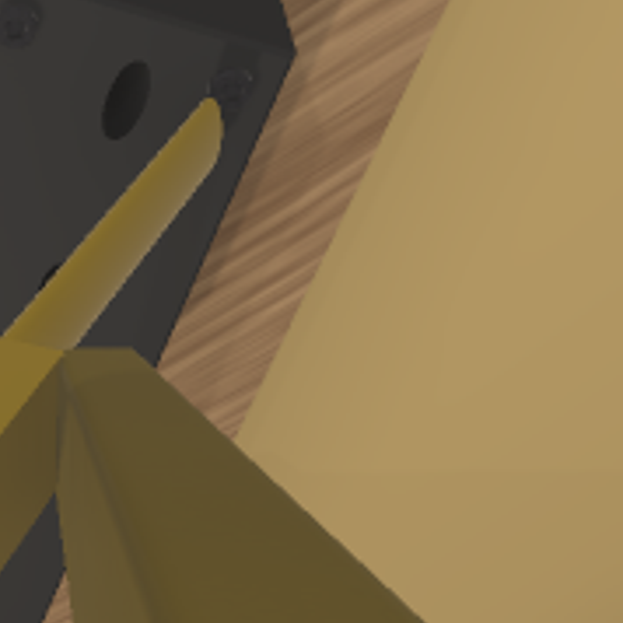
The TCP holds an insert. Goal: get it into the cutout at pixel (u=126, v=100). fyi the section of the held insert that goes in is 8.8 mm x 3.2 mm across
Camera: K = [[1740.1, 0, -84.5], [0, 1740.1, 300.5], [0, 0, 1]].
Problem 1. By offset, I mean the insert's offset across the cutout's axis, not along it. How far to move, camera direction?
4.0 mm toward the camera.
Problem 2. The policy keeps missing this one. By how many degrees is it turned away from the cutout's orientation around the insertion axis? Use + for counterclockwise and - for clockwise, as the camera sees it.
18°
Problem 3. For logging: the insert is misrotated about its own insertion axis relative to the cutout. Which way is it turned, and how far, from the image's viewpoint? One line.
counterclockwise 18 degrees
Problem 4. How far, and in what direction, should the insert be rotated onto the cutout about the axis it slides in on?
18 degrees clockwise
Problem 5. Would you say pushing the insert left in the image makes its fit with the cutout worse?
No
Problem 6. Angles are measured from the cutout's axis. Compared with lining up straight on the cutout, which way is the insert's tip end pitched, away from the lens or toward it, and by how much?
Away from the lens, 9°
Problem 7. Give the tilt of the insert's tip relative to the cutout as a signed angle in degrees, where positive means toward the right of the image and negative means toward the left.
+20°
